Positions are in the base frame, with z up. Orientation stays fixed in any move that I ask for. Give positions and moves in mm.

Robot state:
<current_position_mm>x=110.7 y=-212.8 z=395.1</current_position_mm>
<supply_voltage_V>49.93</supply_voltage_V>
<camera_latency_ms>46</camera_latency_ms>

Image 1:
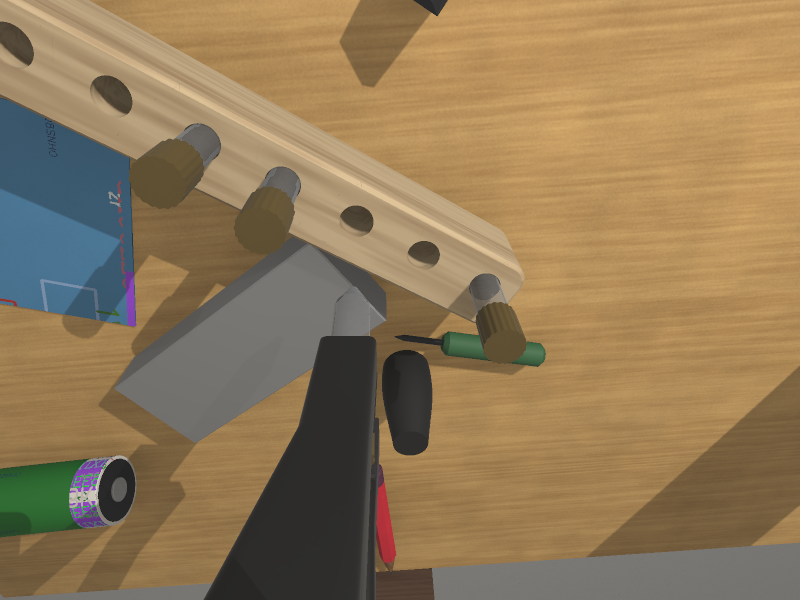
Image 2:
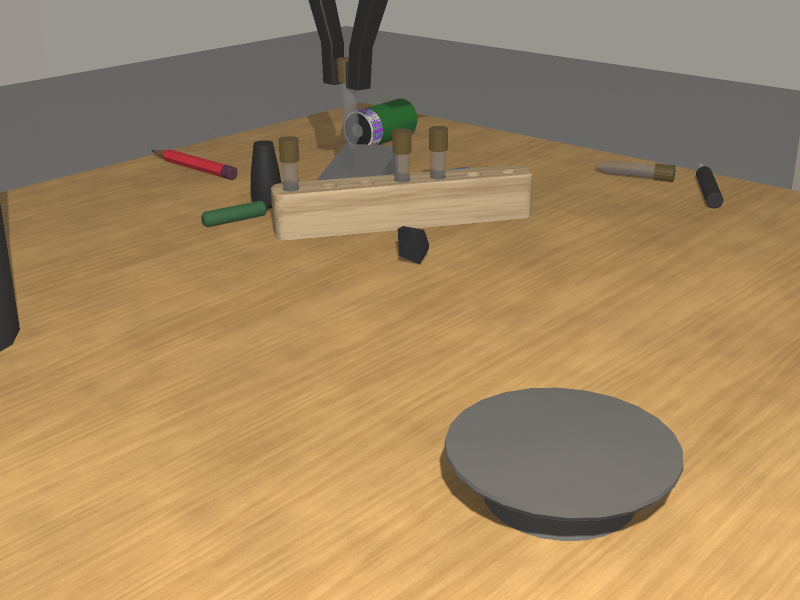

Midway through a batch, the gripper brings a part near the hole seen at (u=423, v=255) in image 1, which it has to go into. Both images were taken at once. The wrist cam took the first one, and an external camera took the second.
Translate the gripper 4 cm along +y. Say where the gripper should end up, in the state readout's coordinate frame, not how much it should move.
x=110.7 y=-172.8 z=395.1
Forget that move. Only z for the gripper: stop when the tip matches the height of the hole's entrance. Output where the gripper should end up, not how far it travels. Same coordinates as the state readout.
x=110.7 y=-212.8 z=375.2
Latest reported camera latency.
46 ms
